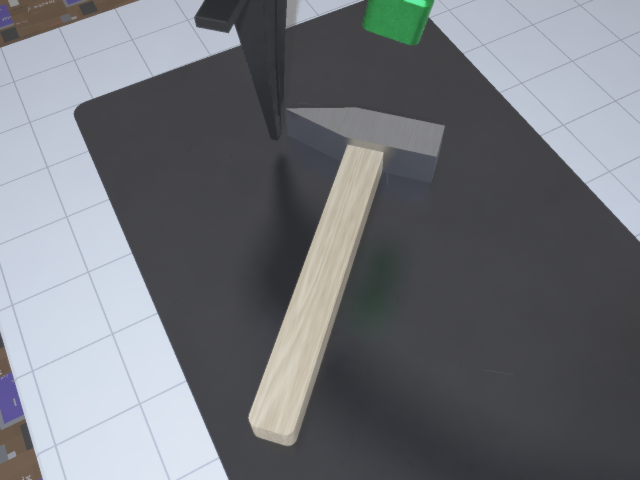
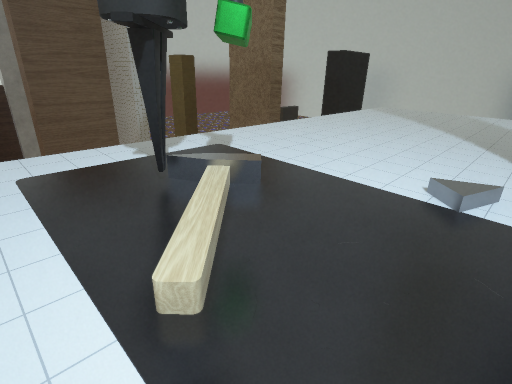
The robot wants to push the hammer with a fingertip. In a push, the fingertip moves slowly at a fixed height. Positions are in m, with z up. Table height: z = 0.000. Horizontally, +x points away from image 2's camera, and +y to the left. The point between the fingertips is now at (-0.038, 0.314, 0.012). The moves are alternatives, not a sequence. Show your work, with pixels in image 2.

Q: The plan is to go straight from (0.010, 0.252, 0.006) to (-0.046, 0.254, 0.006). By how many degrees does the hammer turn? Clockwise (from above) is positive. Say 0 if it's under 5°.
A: Center of mass: (222, 171)
Path: (228, 163) to (221, 179)
The line of the push goes through the center of mass.
That leaves almost no lever to turn it.
Answer: 0

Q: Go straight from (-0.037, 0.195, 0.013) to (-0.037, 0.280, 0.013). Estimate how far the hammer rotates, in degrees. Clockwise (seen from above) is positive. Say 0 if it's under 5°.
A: Center of mass: (222, 171)
Path: (280, 171) to (196, 170)
The line of the push goes through the center of mass.
That leaves almost no lever to turn it.
Answer: 0

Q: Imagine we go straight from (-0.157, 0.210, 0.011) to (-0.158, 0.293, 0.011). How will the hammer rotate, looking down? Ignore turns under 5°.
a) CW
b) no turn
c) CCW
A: Center of mass: (222, 171)
Path: (270, 234) to (140, 231)
Looking along the push, its line passes 0.120 m left of the center of mass.
Pushing on the left turns it clockwise.
Answer: a

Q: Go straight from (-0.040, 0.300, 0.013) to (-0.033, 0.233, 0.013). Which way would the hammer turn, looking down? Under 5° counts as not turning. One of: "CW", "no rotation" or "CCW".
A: Center of mass: (222, 171)
Path: (174, 169) to (242, 169)
Looking along the push, its line passes 0.002 m left of the center of mass.
That leaves almost no lever to turn it.
Answer: no rotation

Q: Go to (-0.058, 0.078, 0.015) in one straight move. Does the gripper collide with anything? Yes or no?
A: Path of the gripper's tip: (162, 170) to (406, 179)
Height above the table: 0.012 m to 0.015 m
After 0.024 m, a finger hits the hammer at (188, 157).
Answer: Yes
